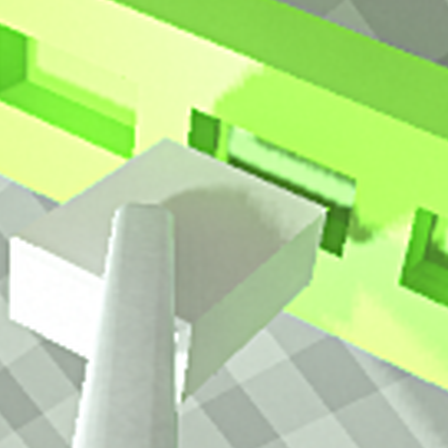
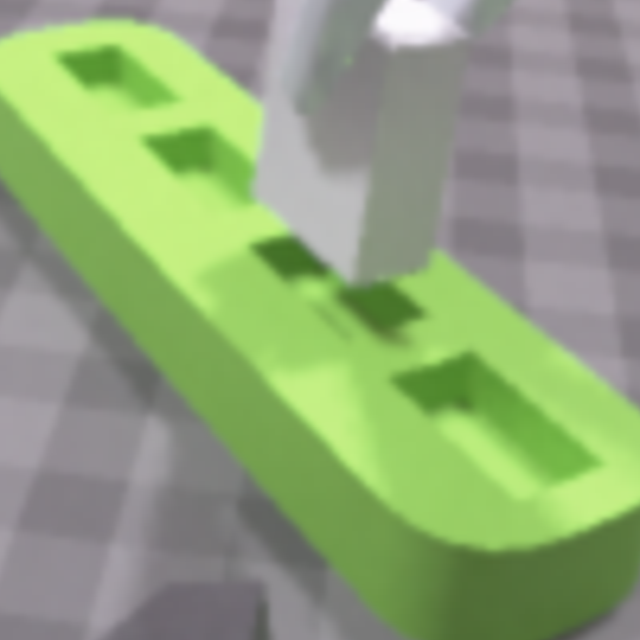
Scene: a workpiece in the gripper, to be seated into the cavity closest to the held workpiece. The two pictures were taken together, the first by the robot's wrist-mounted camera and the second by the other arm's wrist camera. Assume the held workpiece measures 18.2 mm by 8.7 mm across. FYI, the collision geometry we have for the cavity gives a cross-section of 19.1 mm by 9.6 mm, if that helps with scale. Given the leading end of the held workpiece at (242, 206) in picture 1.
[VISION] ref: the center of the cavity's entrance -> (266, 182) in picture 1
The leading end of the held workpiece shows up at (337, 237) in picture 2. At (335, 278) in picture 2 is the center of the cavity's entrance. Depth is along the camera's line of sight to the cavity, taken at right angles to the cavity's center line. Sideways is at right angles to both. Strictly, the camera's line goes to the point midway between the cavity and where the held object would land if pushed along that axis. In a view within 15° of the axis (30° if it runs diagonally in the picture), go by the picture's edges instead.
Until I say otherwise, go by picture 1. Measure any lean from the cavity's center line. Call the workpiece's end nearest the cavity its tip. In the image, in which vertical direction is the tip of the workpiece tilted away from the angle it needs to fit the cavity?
Down
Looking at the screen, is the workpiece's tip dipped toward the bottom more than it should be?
Yes
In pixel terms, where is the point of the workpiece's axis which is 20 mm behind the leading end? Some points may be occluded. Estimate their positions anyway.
(122, 299)
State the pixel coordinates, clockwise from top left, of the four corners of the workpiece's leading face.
(175, 142), (322, 209), (309, 270), (167, 204)
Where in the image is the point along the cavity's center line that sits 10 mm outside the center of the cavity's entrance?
(212, 228)
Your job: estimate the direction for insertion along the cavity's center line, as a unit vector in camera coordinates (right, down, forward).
[0.50, -0.51, 0.70]
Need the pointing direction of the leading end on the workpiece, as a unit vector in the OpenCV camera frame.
[0.49, -0.47, 0.73]
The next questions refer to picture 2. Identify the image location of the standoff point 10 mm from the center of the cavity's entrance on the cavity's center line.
(343, 188)
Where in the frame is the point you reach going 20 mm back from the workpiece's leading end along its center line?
(366, 44)
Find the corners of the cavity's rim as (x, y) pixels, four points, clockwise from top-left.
(244, 243), (325, 223), (432, 315), (346, 340)
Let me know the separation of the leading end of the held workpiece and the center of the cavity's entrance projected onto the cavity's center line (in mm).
4.7 mm
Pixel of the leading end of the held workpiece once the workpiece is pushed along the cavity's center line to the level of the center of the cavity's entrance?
(333, 280)
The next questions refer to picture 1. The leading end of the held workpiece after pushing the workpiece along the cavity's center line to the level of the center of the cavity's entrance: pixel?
(267, 185)
